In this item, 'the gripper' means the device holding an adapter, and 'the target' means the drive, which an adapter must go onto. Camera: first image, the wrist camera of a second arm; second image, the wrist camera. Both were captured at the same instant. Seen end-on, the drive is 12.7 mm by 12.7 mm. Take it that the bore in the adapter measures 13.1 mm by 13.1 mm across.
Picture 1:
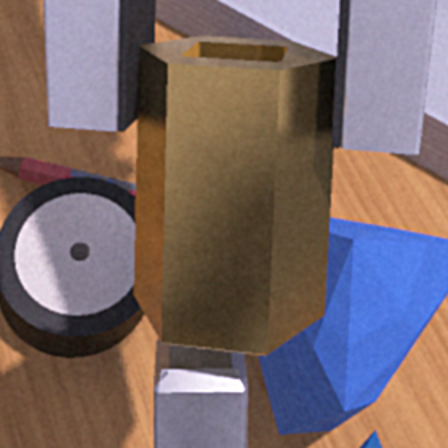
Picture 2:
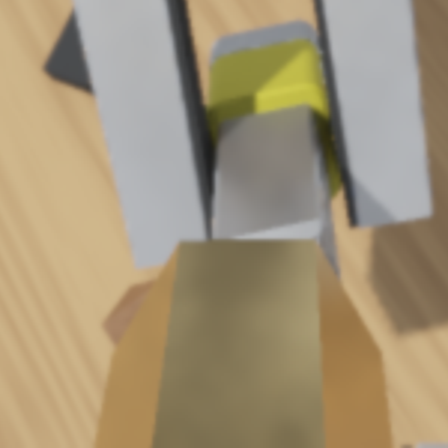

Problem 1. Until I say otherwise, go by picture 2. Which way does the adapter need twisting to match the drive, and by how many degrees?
Counterclockwise, 11°
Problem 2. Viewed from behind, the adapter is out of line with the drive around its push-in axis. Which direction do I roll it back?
Counterclockwise
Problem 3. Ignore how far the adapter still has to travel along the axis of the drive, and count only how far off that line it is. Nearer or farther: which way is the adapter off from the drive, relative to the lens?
Farther
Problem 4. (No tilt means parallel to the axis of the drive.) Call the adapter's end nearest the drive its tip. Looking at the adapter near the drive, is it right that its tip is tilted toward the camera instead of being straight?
Yes
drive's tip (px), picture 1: (200, 350)
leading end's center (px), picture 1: (227, 306)
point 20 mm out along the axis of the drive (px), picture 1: (200, 216)
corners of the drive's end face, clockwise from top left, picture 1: (163, 329), (235, 328), (239, 372), (161, 373)
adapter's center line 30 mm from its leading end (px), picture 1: (235, 100)
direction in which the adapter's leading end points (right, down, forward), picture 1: [-0.03, 0.99, 0.14]
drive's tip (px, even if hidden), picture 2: (279, 297)
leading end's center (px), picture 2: (247, 351)
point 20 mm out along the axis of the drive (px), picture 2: (283, 398)
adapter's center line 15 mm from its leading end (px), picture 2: (243, 444)
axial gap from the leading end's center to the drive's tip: 5 mm
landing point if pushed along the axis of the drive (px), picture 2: (247, 326)
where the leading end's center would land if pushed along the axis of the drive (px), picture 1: (227, 340)
